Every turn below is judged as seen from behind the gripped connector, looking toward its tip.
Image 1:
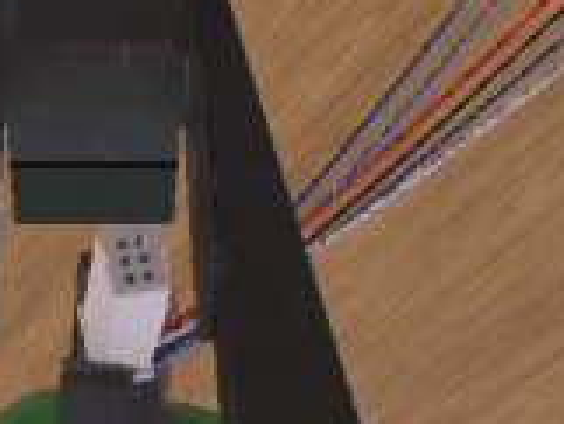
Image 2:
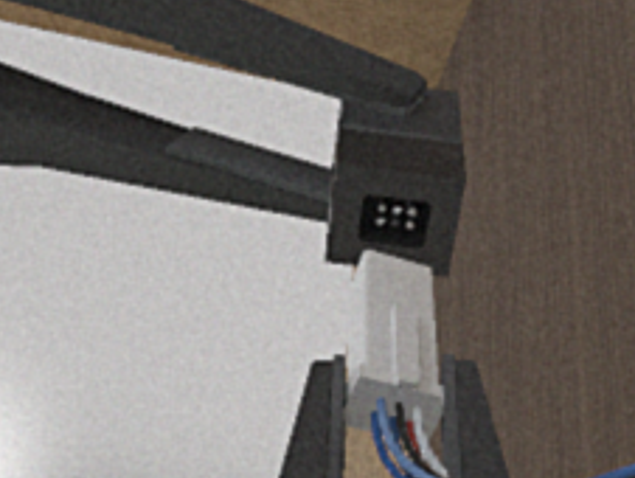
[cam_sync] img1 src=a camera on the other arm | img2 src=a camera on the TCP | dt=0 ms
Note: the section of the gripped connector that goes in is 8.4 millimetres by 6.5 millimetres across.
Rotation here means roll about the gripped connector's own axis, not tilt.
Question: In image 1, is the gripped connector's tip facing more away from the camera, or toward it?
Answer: toward
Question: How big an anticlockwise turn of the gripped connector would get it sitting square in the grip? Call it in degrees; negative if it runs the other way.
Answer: +20
